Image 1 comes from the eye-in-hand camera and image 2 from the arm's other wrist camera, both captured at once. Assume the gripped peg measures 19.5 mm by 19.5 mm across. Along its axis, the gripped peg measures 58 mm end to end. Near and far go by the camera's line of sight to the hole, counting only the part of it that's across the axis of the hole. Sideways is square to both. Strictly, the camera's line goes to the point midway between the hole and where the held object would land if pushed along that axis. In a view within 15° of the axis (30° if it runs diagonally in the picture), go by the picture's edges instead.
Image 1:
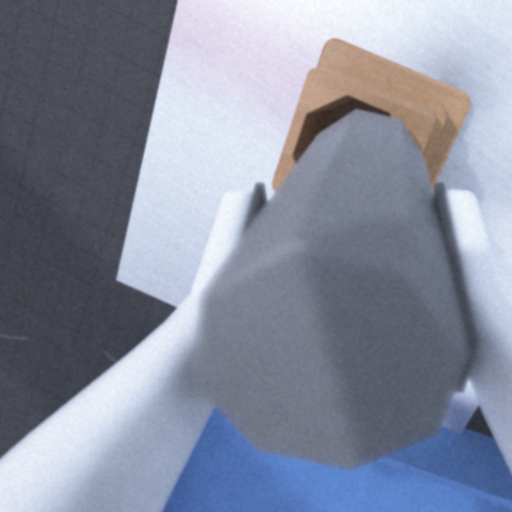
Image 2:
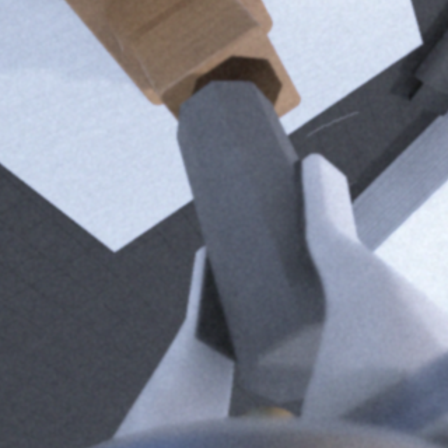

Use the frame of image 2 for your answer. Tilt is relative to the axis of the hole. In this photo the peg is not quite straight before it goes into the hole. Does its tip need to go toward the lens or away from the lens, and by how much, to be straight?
Toward the lens, 3°

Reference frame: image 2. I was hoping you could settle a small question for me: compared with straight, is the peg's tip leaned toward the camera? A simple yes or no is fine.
No

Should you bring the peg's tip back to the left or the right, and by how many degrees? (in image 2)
The left, 8°

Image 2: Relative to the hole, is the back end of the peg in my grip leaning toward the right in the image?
No

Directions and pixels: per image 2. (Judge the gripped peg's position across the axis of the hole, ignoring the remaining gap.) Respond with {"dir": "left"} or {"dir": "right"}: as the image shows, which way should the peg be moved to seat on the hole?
{"dir": "right"}

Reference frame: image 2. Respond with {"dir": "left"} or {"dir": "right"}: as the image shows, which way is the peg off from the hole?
{"dir": "left"}

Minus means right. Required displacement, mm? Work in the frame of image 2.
-4 mm
